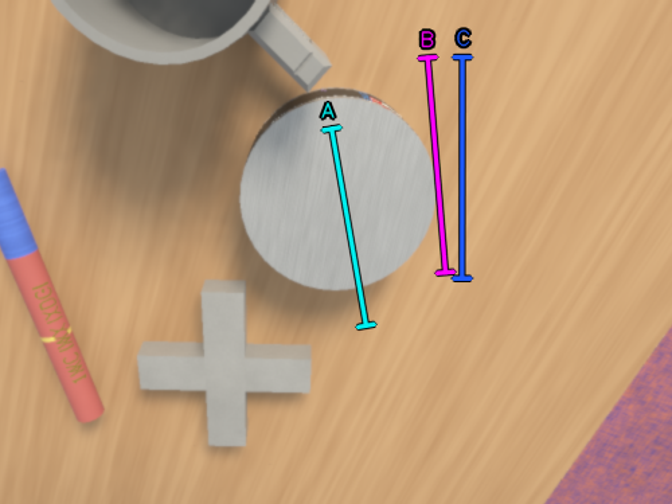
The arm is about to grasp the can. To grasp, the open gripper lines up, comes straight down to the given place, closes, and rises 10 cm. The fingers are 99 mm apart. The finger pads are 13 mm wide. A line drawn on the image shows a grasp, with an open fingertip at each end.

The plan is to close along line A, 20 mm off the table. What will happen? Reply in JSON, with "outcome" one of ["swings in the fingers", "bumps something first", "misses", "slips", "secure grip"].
{"outcome": "bumps something first"}
